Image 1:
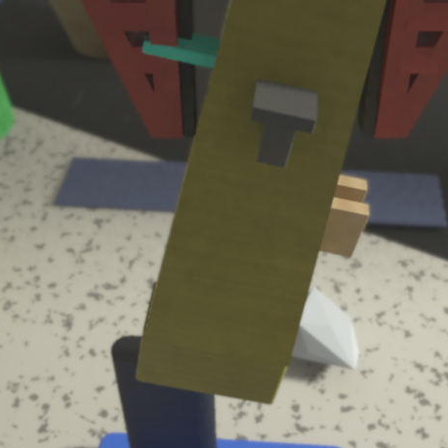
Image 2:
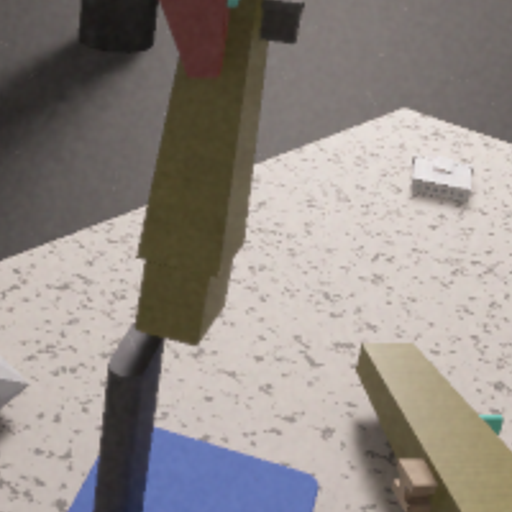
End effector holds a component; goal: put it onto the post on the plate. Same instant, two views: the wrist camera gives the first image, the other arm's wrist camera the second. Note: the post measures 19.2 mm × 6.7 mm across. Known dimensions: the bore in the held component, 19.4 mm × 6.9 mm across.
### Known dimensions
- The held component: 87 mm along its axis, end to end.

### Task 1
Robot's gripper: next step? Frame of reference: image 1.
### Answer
Tilt the component's tail end 11° left, pivoting on its lower end. Move the component 8.1 mm left and 7.0 mm farther from the camera. Then slide it straight on.
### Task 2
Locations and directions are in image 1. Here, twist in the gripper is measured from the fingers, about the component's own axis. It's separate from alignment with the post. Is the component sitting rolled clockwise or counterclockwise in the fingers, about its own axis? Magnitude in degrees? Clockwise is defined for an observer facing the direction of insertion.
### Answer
clockwise, 5°
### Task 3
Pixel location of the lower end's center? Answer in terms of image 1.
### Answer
(208, 367)
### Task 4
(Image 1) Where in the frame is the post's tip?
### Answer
(161, 350)
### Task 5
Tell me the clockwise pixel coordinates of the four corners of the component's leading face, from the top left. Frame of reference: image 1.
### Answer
(146, 330), (276, 354), (273, 406), (134, 381)
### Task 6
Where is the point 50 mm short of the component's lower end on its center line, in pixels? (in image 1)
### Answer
(269, 133)
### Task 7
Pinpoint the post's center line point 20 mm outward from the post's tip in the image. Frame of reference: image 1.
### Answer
(152, 274)
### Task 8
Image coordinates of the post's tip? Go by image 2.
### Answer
(137, 347)
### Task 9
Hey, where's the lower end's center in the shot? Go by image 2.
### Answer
(181, 317)
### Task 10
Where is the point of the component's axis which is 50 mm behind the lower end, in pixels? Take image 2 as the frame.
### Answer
(225, 51)
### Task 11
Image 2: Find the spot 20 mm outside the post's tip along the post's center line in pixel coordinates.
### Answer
(149, 250)
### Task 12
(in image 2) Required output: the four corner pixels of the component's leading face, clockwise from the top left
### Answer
(167, 291), (225, 305), (197, 347), (132, 330)
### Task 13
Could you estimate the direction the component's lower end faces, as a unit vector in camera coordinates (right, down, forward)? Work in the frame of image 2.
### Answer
[-0.12, 0.97, 0.23]
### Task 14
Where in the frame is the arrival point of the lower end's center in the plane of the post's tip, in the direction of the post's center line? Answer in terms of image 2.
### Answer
(179, 329)
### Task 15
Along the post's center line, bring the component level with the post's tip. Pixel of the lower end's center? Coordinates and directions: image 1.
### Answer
(208, 376)
